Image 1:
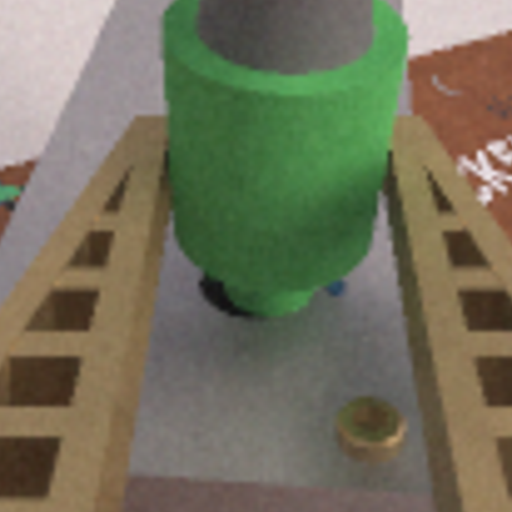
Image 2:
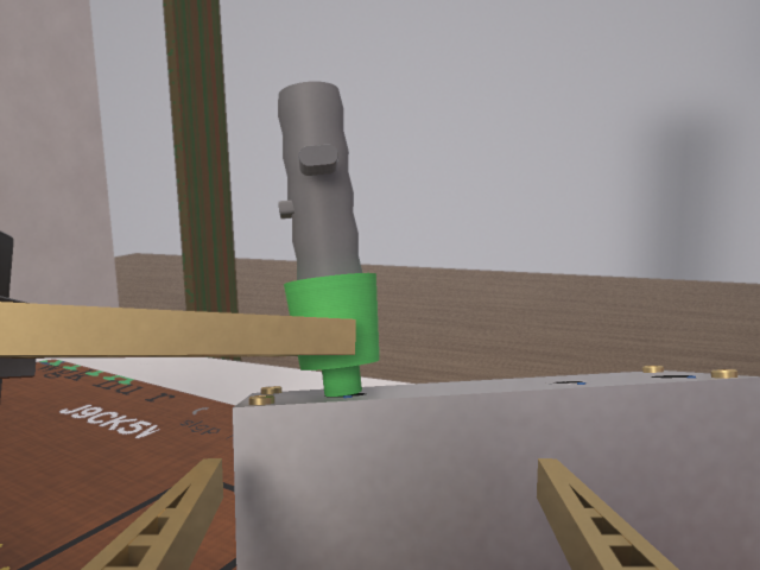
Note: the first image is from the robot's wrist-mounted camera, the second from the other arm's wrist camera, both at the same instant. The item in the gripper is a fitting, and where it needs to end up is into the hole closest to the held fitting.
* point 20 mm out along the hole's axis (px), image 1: (257, 88)
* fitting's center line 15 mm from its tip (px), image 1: (277, 145)
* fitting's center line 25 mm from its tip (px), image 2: (331, 287)
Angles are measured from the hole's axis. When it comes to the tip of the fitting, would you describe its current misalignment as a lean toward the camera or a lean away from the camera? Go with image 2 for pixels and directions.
Away
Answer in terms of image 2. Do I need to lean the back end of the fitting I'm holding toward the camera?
No.
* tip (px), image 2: (343, 393)
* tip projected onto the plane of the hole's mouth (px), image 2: (343, 395)
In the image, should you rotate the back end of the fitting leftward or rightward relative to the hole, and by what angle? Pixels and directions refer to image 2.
Rightward, 4.2°
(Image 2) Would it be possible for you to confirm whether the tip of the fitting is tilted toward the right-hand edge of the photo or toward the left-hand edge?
It is tilted toward the right-hand edge.
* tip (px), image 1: (269, 283)
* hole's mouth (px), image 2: (345, 395)
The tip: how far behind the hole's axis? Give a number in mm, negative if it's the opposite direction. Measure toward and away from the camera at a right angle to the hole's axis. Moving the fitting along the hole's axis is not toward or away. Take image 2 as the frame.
-1.6
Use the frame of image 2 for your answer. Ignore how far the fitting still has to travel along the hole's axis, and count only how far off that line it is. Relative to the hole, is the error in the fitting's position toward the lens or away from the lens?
Toward the lens
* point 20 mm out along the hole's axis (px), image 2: (342, 310)
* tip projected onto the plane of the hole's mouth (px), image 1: (269, 288)
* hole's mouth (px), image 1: (252, 283)
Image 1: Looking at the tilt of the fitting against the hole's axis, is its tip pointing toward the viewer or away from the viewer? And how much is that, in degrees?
4.4° away
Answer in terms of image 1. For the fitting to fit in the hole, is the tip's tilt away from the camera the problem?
Yes
